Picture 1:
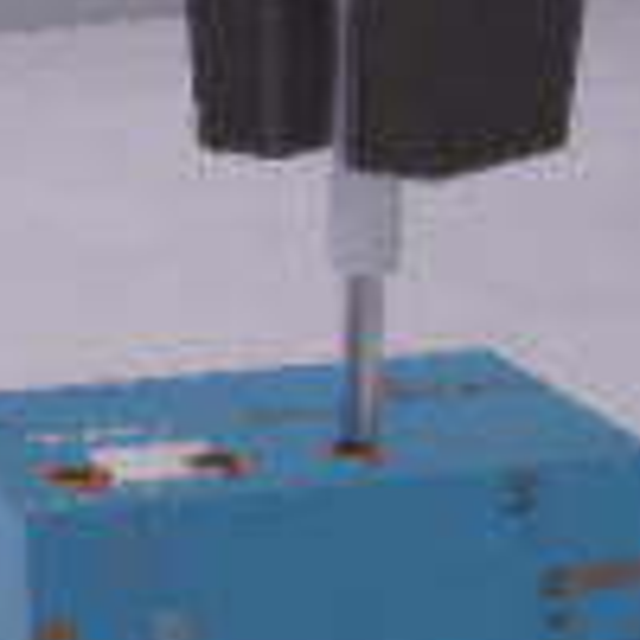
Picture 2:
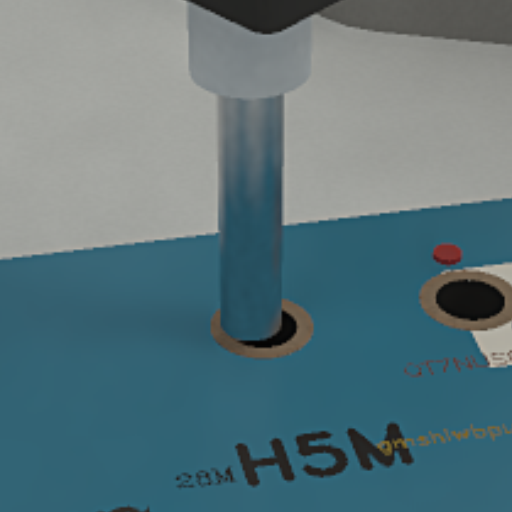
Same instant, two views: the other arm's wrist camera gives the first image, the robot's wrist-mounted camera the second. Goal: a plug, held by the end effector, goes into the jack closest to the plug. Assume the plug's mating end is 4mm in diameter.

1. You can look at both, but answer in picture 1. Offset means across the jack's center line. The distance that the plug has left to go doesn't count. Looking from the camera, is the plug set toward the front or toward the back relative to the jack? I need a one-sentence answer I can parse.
It is set toward the back.

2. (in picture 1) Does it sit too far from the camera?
Yes.

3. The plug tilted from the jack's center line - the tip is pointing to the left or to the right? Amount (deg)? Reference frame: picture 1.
1° left

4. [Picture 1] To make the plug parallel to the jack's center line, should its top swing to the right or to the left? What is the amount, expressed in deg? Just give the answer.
1° left

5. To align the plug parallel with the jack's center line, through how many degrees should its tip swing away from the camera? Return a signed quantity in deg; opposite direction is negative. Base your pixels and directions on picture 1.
-2

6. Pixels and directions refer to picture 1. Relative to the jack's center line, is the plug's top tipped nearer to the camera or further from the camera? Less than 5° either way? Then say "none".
none
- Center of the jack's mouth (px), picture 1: [352, 448]
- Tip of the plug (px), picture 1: [358, 444]
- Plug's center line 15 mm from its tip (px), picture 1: [363, 298]
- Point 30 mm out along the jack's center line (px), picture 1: [354, 149]
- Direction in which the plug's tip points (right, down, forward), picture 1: [-0.01, 0.96, 0.29]
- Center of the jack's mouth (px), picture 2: [261, 326]
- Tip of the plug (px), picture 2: [250, 330]
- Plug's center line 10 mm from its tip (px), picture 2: [250, 193]
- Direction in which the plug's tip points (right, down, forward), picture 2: [0.01, 0.70, 0.71]
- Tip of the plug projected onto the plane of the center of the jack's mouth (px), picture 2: [250, 333]
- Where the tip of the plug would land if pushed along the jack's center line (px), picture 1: [358, 446]

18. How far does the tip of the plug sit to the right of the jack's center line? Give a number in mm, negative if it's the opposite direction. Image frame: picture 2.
-1

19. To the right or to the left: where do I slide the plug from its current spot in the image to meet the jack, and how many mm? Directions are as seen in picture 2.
To the right, 1 mm
